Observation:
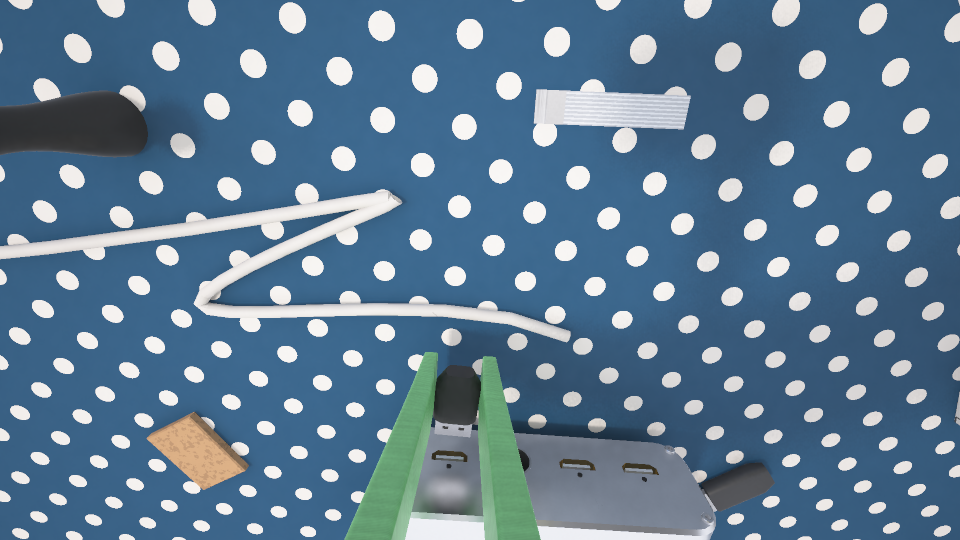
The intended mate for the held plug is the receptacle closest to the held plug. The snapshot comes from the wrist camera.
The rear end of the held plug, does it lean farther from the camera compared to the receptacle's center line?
No

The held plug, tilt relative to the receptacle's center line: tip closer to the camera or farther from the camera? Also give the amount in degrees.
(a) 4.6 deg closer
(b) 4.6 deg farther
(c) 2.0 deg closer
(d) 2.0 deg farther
b
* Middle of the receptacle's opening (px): (449, 455)
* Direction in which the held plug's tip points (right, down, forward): [-0.12, 0.89, 0.44]
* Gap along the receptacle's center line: 12.5 mm
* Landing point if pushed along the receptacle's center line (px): (450, 455)
